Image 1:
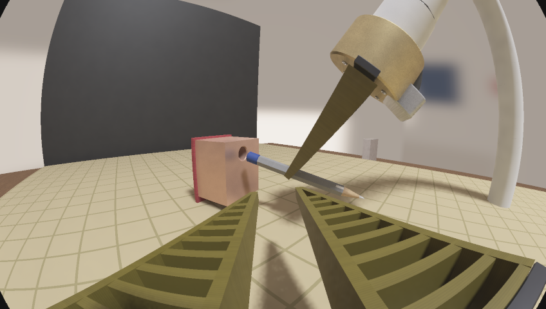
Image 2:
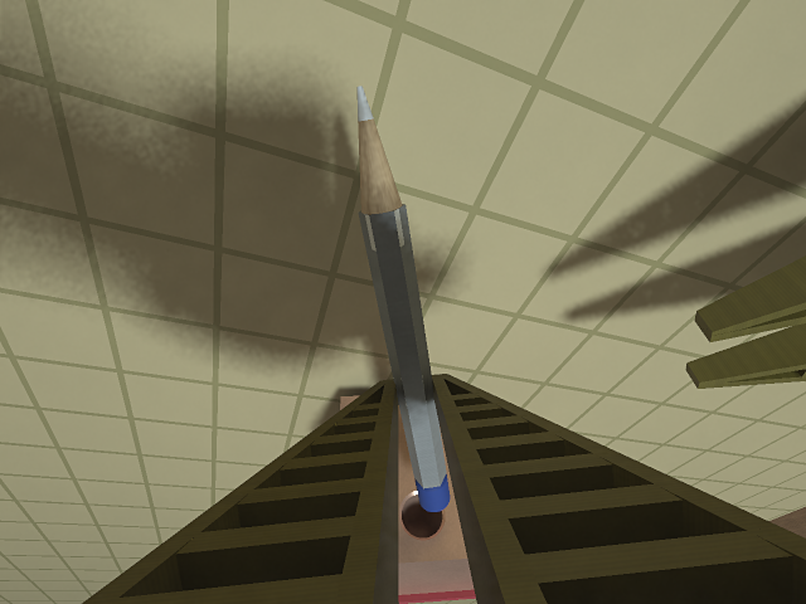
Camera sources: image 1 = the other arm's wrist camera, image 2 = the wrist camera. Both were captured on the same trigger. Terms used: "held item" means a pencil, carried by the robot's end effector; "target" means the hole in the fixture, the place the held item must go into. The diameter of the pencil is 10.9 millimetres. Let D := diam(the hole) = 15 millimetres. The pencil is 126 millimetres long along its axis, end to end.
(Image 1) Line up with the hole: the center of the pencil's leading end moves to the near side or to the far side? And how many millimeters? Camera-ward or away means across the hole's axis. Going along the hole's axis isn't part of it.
3.6 mm to the far side
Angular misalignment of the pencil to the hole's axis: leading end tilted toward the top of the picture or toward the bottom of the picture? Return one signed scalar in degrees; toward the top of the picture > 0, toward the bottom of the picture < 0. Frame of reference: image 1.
+13
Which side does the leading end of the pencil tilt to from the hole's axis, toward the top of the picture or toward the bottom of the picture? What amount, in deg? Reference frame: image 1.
13 degrees up
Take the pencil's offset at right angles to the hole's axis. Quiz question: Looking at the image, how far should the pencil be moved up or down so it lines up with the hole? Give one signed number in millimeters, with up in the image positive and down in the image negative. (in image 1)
+2.1 mm
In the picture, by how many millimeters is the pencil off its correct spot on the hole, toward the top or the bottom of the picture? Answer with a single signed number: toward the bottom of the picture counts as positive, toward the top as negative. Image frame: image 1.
+2.1 mm
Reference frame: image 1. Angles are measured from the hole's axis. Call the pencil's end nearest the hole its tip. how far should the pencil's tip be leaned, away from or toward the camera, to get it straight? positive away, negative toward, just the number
+13°
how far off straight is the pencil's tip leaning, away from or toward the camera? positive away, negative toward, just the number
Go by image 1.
-13°
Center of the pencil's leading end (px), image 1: (248, 156)
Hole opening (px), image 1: (243, 153)
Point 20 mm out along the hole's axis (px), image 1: (258, 155)
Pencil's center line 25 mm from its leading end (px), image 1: (269, 164)
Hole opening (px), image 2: (422, 514)
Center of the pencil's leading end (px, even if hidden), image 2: (434, 499)
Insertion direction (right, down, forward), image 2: [-0.03, 0.74, 0.67]
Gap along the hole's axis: 9.6 mm
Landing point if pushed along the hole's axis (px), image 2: (432, 509)
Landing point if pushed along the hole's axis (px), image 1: (240, 155)
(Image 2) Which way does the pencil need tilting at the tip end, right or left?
Left
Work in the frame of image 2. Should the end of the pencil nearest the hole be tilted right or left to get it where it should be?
left
